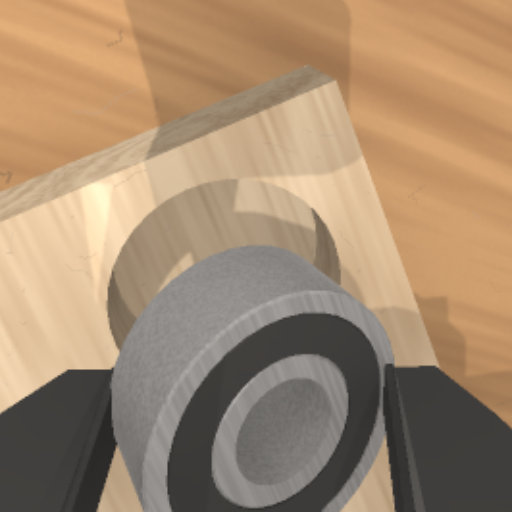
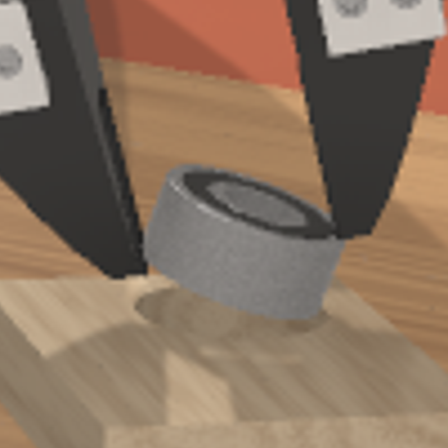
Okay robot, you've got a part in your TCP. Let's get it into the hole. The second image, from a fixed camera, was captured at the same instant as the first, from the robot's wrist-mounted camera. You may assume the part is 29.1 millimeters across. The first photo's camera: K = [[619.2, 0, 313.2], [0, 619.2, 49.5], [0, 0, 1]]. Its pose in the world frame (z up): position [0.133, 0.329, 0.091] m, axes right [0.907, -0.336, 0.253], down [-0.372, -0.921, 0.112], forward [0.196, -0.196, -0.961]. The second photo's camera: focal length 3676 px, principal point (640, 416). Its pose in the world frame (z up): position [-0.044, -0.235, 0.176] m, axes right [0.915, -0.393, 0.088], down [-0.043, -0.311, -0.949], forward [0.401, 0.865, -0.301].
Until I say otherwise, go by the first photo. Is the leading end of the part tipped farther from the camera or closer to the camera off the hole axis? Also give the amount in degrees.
closer, 4.0 degrees

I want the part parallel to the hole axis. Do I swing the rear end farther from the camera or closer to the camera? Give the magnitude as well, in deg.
closer, 4.0 degrees

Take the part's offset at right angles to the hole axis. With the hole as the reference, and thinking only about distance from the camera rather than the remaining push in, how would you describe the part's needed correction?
Closer to the camera

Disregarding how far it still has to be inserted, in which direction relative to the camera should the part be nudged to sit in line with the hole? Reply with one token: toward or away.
toward
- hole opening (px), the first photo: (229, 292)
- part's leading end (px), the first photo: (234, 364)
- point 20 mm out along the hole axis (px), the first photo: (254, 392)
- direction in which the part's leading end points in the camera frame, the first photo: [-0.52, -0.11, 0.85]
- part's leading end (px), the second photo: (230, 277)
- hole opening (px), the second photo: (231, 310)
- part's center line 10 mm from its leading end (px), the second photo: (252, 219)
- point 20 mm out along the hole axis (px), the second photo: (239, 186)
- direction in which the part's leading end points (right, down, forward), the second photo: [-0.37, 0.89, 0.28]
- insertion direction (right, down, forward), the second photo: [-0.09, 0.95, 0.30]
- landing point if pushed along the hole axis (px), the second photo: (227, 320)
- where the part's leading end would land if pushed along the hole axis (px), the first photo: (227, 332)
